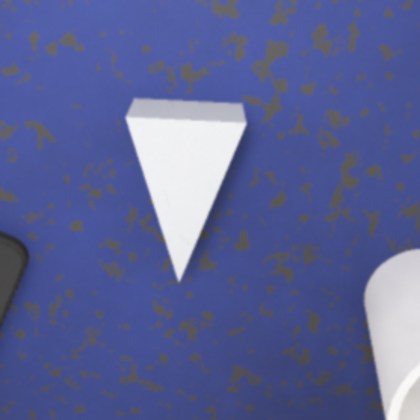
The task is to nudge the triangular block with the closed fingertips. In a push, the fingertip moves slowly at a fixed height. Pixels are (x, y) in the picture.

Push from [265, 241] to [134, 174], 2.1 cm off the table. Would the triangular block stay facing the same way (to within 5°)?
No
